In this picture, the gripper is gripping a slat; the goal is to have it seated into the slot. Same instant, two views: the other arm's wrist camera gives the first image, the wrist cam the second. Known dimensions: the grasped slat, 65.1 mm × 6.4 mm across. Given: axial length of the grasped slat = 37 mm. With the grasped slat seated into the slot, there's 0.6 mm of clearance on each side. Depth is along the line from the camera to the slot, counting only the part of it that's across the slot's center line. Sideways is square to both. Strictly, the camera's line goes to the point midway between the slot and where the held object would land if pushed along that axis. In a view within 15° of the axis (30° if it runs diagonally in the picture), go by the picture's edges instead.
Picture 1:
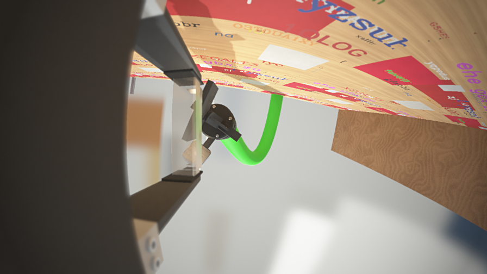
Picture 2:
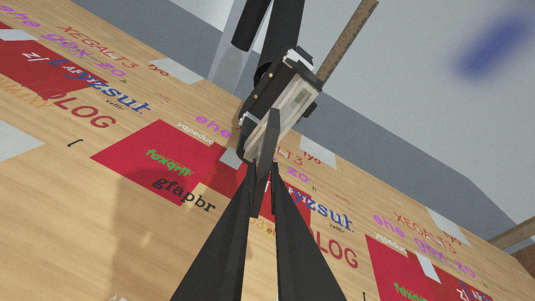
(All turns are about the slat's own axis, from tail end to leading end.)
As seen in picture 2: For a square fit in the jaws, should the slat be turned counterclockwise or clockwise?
Counterclockwise
